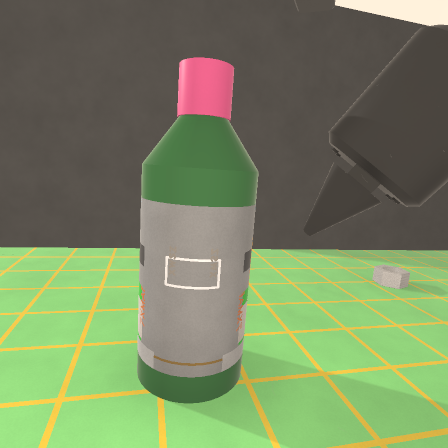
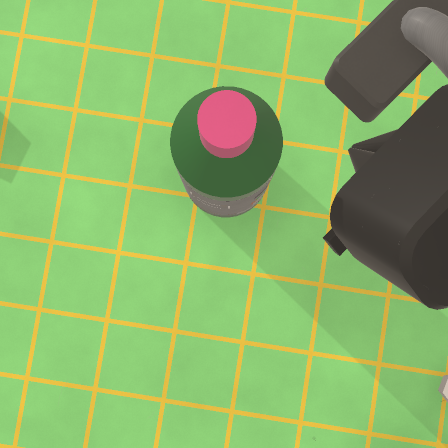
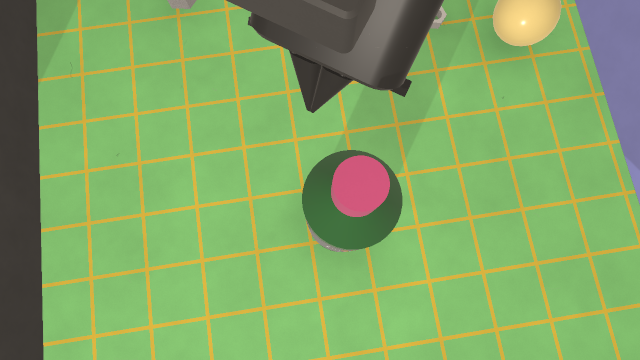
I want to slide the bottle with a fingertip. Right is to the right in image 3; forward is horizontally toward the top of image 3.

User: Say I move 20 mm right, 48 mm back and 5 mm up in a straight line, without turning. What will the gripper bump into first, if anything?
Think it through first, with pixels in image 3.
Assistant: Path of the gripper's tip: (311, 110) to (339, 171)
Height above the table: 81 mm to 86 mm
After 43 mm, a finger hits the bottle at (338, 162).
Answer: The bottle
